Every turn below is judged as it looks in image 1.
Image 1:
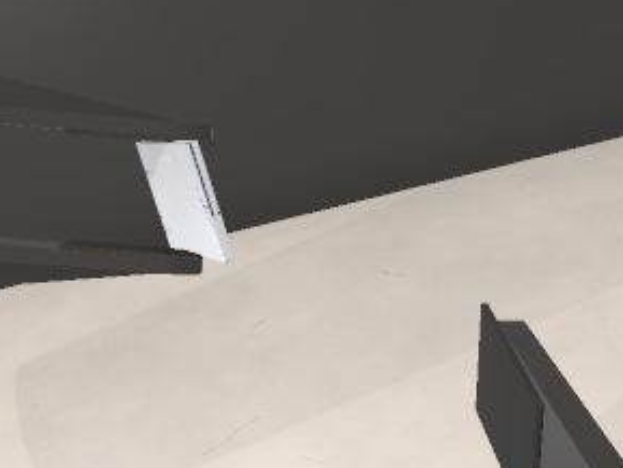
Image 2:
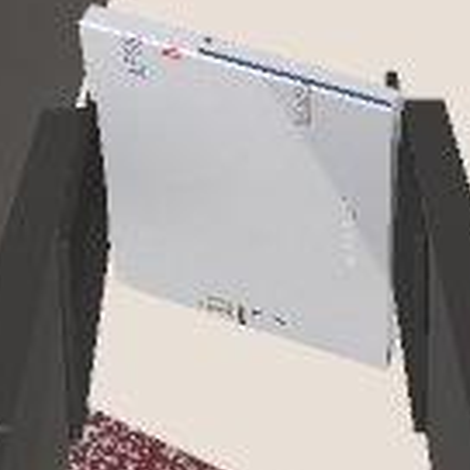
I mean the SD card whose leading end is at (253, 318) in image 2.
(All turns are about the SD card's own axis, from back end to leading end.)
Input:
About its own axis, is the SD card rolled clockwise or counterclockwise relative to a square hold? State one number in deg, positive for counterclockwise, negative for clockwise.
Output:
23

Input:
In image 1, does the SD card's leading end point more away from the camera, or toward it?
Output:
toward

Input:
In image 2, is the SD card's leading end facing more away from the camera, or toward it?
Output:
away

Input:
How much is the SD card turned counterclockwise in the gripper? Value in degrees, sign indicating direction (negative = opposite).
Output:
23
